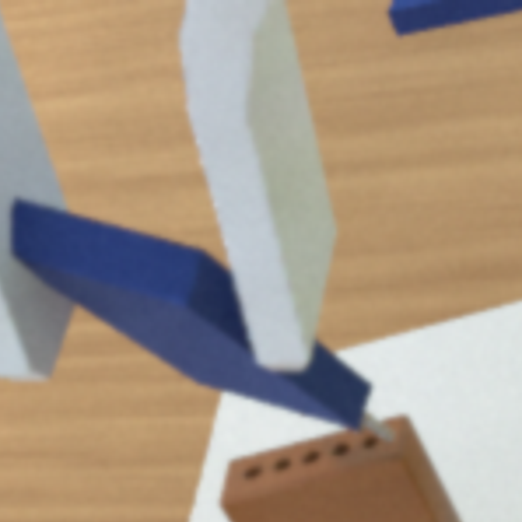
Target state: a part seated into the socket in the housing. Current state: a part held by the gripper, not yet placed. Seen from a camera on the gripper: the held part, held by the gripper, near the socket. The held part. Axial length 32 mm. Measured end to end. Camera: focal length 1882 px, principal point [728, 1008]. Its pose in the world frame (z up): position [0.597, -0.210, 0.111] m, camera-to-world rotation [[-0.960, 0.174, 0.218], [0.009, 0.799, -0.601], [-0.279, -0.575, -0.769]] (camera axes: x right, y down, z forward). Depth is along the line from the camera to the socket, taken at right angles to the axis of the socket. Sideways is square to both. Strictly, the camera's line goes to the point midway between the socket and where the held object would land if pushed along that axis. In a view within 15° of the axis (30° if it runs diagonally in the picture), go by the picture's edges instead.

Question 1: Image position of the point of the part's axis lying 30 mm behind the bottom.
[117, 264]

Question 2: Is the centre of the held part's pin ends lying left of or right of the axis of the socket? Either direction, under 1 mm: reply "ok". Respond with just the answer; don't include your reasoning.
right

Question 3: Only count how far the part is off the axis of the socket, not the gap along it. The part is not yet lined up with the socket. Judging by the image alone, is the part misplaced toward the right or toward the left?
Toward the right

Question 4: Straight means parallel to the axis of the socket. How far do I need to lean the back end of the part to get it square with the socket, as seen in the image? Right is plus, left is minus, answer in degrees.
14.0°

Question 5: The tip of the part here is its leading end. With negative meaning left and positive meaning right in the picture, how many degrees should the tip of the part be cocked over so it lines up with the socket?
-14.0°

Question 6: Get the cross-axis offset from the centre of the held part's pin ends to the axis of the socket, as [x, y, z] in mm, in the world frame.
[3.1, 0.0, 0.0]

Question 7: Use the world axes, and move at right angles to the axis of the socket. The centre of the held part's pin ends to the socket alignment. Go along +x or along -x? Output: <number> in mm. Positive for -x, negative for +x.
-3.1

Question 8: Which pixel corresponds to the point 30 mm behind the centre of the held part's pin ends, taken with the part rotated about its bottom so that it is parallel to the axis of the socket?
[128, 42]

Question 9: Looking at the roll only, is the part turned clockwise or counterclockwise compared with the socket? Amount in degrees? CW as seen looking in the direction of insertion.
clockwise, 29.4 degrees

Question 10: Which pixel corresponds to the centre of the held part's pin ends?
[331, 418]

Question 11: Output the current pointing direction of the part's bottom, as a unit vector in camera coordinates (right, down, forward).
[0.24, 0.01, 0.97]

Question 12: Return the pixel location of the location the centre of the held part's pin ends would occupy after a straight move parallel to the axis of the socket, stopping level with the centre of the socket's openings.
[346, 446]

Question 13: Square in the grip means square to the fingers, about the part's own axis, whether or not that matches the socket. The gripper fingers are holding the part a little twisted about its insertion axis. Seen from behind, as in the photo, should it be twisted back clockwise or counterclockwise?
Counterclockwise

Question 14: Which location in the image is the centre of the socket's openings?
[311, 456]

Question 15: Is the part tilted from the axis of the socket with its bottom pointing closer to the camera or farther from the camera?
farther

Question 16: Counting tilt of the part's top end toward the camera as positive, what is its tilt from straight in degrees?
32.3°

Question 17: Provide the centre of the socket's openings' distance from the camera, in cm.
15.8 cm

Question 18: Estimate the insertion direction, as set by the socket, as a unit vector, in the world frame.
[0.00, 0.00, -1.00]
